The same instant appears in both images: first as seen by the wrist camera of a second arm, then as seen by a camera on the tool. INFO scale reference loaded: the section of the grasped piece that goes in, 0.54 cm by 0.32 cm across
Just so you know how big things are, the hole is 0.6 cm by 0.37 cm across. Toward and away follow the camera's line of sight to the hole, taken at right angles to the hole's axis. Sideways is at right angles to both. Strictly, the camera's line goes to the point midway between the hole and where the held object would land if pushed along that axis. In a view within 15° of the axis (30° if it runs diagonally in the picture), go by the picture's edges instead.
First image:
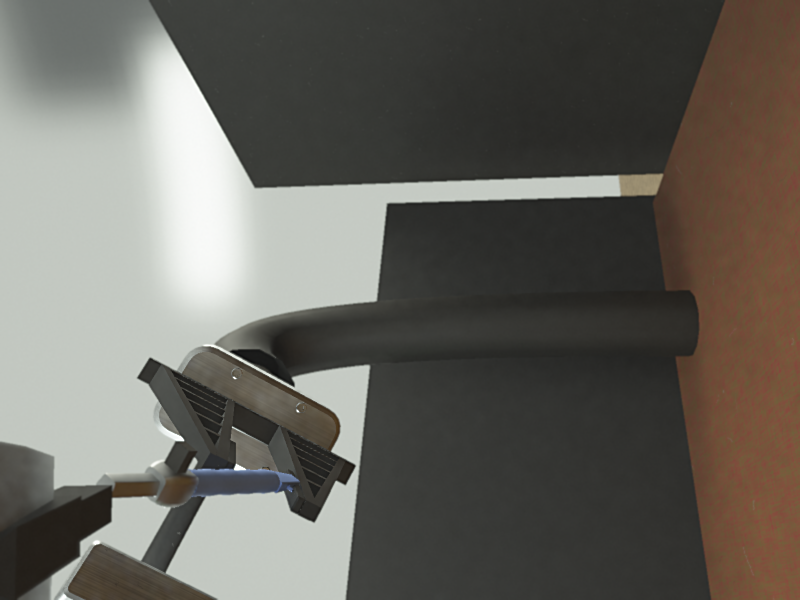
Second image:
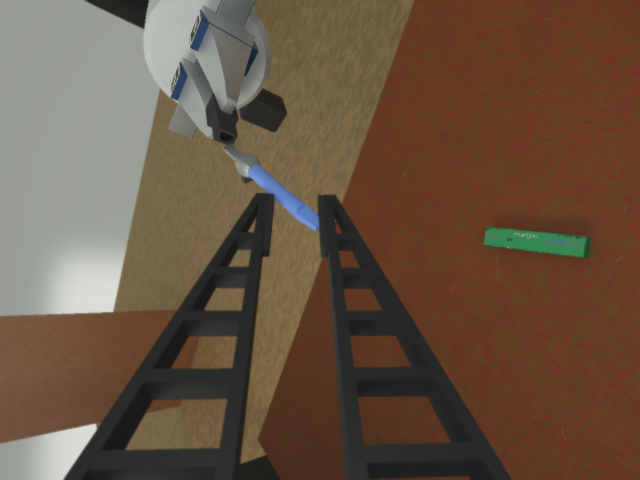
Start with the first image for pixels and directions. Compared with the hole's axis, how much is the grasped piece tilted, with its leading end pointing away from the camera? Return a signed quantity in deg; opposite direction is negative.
18
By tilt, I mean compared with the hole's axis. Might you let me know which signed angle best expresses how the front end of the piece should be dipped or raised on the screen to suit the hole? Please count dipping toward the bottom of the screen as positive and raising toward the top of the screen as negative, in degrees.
+21°
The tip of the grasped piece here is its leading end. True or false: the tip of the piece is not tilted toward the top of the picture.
False
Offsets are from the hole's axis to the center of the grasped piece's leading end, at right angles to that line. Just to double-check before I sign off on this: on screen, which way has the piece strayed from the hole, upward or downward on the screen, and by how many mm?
Upward, 1.7 mm
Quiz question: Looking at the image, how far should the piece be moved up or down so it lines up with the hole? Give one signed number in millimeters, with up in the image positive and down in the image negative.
-1.7 mm
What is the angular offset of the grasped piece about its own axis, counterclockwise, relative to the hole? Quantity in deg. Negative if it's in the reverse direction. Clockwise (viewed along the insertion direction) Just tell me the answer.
29
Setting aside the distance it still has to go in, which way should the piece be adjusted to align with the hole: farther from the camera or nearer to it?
Farther
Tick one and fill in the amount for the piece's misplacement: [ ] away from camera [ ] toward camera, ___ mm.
Toward camera, 2.7 mm
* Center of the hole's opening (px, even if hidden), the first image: (87, 503)
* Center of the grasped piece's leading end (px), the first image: (106, 484)
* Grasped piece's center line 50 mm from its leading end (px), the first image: (262, 481)
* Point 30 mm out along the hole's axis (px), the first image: (152, 470)
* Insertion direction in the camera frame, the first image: [0.02, -0.06, -1.00]
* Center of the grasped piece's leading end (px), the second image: (227, 147)
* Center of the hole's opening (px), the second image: (225, 137)
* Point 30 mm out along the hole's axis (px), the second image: (232, 175)
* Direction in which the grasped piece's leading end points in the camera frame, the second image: [-0.67, -0.59, 0.45]
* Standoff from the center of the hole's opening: 3.7 mm
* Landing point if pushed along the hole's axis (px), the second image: (226, 143)
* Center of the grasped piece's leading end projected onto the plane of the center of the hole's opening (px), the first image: (97, 489)
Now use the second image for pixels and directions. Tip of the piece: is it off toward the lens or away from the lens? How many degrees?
Toward the lens, 4°
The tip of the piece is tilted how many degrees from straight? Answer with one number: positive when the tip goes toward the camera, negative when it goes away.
+4°
